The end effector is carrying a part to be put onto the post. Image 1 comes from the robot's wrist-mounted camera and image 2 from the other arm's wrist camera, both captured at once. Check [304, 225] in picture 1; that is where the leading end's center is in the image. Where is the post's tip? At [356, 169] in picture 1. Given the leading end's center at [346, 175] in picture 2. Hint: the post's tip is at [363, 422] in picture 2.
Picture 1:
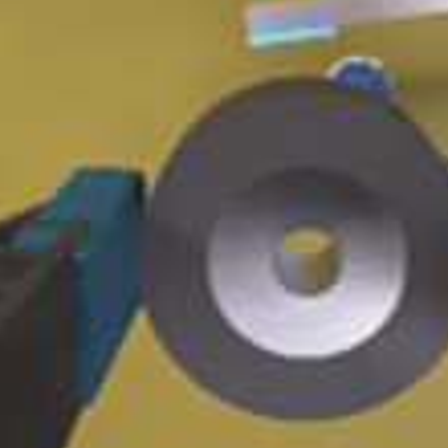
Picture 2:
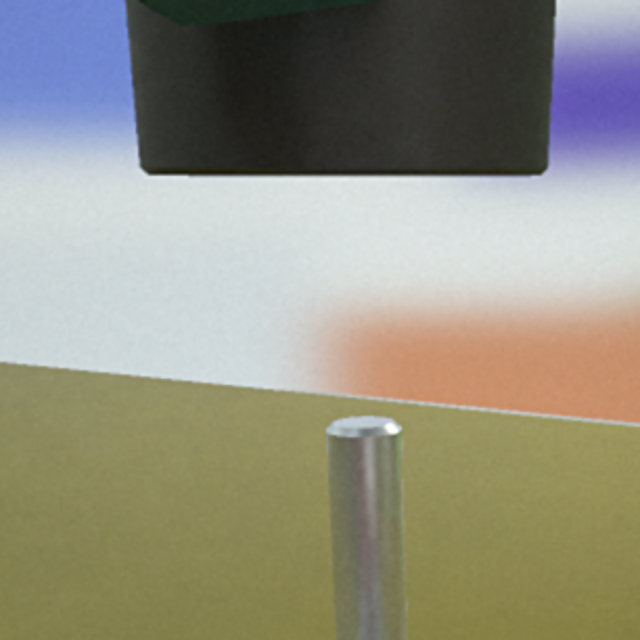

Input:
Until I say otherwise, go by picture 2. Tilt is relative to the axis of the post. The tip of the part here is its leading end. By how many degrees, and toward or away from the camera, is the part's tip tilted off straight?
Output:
4.3 degrees, away from the camera.
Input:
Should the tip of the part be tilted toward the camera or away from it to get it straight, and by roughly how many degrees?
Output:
Toward the camera, 4.3°
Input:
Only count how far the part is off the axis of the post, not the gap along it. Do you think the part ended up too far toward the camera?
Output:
No
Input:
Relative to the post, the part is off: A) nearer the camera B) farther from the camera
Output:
B
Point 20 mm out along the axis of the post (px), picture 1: [356, 197]
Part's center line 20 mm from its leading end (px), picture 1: [307, 260]
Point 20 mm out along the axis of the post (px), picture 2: [357, 244]
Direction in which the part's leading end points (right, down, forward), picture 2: [0.00, 0.94, 0.34]
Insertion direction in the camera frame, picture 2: [0.02, 0.96, 0.26]
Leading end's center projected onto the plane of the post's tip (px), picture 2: [355, 410]
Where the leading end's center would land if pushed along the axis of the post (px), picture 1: [312, 182]
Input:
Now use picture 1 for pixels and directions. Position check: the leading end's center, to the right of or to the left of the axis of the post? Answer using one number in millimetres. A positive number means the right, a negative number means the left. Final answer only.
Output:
-8
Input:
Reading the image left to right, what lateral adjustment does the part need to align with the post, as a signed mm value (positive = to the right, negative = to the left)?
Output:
+8 mm
